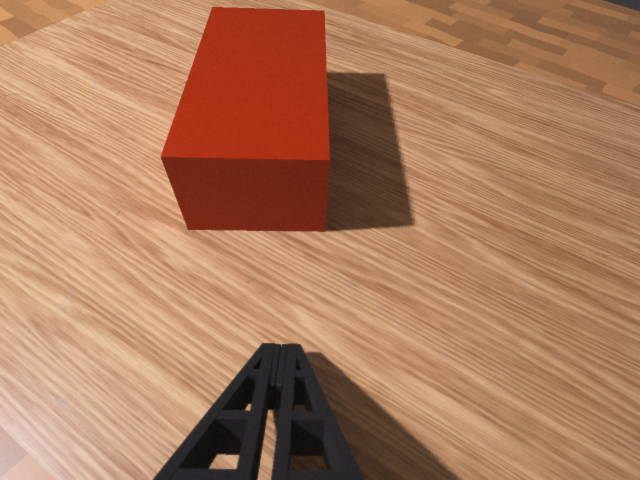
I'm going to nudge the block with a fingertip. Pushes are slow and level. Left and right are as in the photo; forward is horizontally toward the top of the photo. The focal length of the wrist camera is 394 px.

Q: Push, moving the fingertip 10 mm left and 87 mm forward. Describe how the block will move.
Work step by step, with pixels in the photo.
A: The push goes from (281, 355) to (270, 187).
In the photo, it goes mostly up.
The center of mass is at (263, 108). Projected to the push's height, it's at (265, 136).
The push's line passes through the center of mass.
Pushing up, through the center of mass, slides it with almost no turn.
Answer: It slides along with almost no turn.
